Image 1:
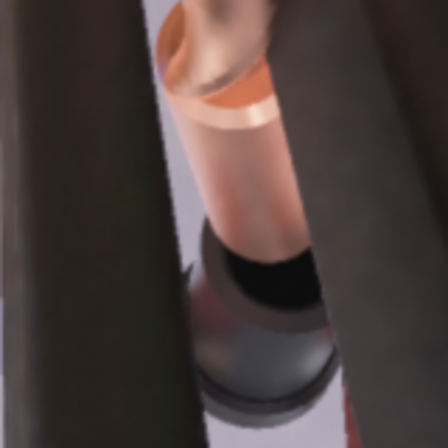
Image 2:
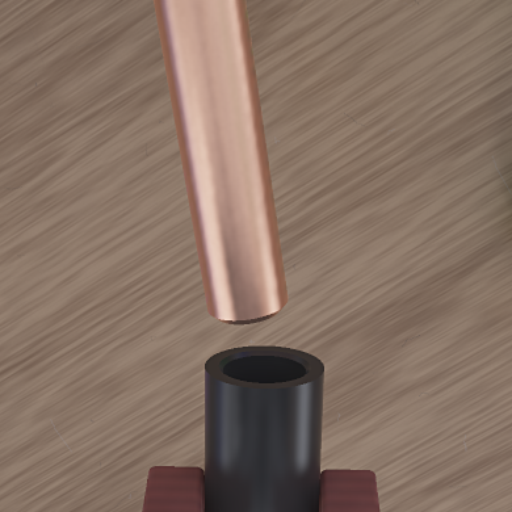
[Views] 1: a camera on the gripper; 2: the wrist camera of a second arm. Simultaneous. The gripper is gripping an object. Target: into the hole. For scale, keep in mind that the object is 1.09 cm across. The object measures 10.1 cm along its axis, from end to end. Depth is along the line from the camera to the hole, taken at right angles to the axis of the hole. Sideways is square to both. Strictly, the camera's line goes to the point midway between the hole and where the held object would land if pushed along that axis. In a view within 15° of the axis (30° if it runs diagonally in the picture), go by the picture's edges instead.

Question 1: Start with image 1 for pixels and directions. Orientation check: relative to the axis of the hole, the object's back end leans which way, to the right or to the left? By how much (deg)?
6.7 deg left

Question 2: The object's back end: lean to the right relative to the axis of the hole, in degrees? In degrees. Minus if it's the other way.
-6.7
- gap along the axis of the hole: 7 mm
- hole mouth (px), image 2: (264, 366)
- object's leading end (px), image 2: (249, 311)

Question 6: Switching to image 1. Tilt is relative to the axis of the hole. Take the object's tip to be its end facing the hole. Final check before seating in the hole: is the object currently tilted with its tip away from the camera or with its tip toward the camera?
It is tilted with its tip 7.7° away from the camera.
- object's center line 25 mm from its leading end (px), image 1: (250, 129)
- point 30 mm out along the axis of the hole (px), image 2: (269, 142)
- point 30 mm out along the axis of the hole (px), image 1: (326, 136)
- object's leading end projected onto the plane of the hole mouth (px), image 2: (248, 360)
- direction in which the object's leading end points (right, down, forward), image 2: [0.13, 0.91, 0.40]
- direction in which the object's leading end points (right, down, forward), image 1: [0.20, 0.42, 0.88]
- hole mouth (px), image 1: (285, 248)
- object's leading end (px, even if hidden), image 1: (267, 204)

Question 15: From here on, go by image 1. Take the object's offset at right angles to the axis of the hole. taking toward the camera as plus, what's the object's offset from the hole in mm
-1 mm

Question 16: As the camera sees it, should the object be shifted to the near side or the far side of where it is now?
the near side
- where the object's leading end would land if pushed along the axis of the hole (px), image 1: (259, 228)

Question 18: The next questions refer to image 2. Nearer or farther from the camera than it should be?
farther

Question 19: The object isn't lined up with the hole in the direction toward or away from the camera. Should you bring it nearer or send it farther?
Nearer

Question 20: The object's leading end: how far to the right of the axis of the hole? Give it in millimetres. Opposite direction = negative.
-2

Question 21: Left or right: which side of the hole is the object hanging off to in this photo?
left
